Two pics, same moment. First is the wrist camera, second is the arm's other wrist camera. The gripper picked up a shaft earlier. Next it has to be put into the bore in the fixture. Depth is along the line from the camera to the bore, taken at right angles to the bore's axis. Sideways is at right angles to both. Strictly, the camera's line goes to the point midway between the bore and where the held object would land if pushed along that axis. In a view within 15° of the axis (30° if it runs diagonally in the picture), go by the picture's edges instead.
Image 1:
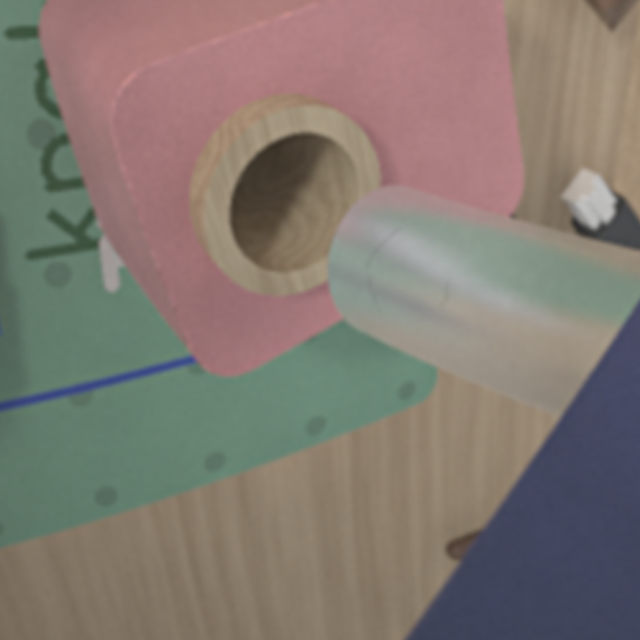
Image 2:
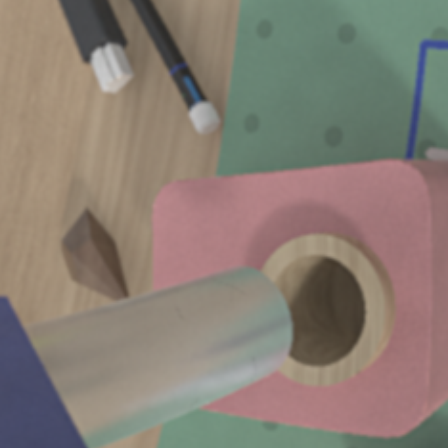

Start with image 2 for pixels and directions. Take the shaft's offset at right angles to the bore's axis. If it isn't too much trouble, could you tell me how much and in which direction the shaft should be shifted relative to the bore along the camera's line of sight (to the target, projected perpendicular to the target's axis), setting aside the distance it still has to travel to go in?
3 mm toward the camera
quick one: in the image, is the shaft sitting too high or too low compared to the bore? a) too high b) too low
a
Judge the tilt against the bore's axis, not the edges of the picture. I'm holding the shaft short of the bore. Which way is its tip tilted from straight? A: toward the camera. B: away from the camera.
A
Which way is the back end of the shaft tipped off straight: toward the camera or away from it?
The back end is tipped away from the camera.
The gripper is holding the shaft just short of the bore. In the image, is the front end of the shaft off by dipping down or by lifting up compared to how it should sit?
up
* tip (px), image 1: (389, 260)
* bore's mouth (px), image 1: (296, 204)
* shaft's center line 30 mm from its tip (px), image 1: (538, 315)
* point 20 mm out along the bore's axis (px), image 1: (361, 257)
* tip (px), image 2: (246, 322)
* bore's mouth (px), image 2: (315, 311)
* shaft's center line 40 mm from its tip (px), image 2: (83, 381)
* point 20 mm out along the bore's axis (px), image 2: (267, 326)
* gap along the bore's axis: 23 mm
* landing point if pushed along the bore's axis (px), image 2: (302, 306)
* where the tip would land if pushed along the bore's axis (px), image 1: (313, 201)
